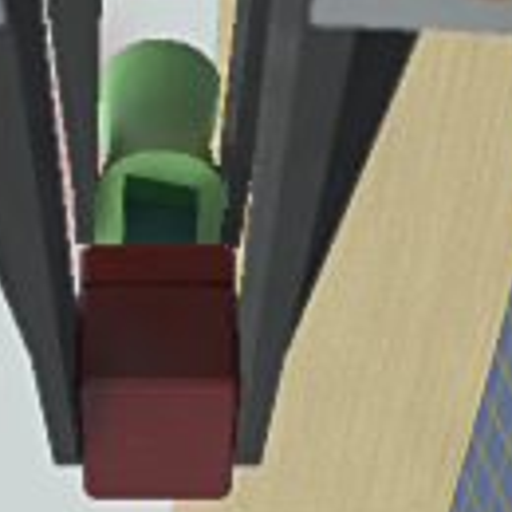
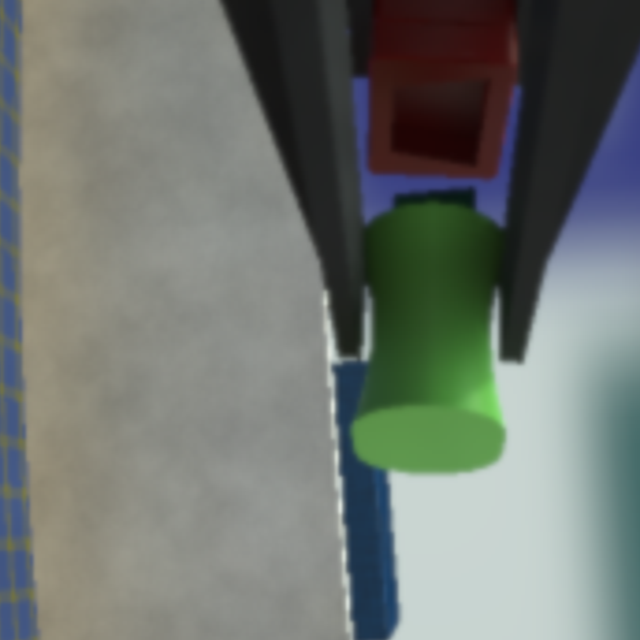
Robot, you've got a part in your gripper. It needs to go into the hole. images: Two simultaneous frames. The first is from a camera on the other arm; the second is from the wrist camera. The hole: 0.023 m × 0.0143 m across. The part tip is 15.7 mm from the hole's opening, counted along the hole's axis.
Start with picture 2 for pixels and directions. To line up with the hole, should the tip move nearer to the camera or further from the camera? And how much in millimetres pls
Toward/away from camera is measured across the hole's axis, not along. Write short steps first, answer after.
Picture 2: tip at [433, 218], hole at [437, 122]
Picture 1: tip at [158, 246], hole at [157, 310]
Let g be the gap along the axis, d the offset away from picture 2's camera, and s the offset to the right in picture 2
s ≈ -0.3 mm
In picture 2 it looks 14.4 mm out along the axis: 0.79 g + 0.61 d = 14.4
In picture 1 it looks 10.2 mm out along the axis: 0.78 g - 0.63 d + 0.03 s = 10.2
Solving: g = 15.7 mm, d = 3.3 mm
Answer: 3.3 mm nearer
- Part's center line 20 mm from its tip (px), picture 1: [158, 163]
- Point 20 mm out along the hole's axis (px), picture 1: [157, 212]
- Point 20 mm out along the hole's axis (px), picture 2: [435, 230]
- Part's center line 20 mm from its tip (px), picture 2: [431, 338]
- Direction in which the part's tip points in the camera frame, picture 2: [0.02, -0.95, 0.30]
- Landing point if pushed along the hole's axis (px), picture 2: [435, 135]
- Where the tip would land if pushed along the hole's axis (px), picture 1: [158, 324]
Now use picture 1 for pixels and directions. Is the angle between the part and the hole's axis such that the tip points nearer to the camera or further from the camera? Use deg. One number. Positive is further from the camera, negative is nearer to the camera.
-3
